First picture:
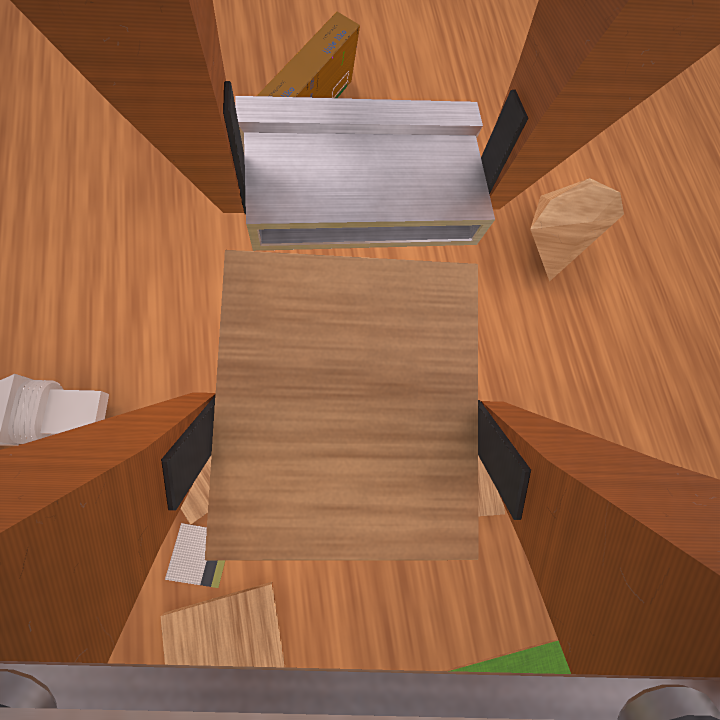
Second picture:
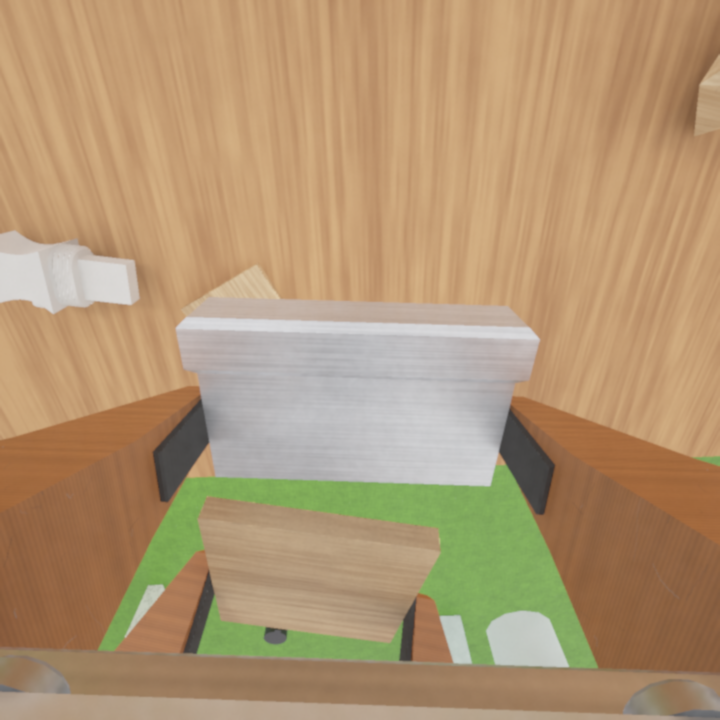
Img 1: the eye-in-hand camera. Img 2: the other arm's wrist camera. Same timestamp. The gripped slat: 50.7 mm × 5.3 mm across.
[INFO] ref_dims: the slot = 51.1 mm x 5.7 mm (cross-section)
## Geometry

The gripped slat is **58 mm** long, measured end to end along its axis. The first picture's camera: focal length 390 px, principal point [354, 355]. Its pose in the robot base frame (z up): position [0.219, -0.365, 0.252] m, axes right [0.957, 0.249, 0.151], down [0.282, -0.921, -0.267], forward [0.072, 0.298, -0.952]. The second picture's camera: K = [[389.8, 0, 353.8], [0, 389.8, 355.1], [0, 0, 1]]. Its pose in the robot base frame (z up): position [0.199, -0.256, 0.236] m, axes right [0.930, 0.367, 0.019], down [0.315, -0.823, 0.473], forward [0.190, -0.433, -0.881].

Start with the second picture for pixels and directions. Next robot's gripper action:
Swing the gripped slat's rear end 5.5° right and 11.6° towards the camera, pivoting on its leading end. Twist it 2.3° clockwise, as seen from its rear end. Move the gripped slat 6.6 mm right and 6.5 mm away from the camera. Then guide it straight in.

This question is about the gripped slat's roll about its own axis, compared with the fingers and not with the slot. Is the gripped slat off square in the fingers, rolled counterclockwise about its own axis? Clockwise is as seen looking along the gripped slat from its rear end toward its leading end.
No
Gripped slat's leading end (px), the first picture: [353, 261]
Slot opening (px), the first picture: [372, 235]
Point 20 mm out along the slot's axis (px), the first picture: [382, 315]
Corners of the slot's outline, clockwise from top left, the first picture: [258, 230], [481, 225], [471, 239], [261, 245]
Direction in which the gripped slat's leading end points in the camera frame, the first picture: [0.03, -0.99, 0.10]
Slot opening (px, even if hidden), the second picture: [353, 463]
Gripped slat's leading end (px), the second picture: [321, 523]
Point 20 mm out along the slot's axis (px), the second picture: [351, 528]
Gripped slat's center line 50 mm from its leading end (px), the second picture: [308, 612]
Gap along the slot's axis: 10.5 mm
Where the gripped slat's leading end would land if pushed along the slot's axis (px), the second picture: [321, 486]
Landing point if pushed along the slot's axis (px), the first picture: [348, 217]

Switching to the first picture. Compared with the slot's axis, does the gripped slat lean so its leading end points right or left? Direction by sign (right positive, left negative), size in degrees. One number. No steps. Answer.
8.2
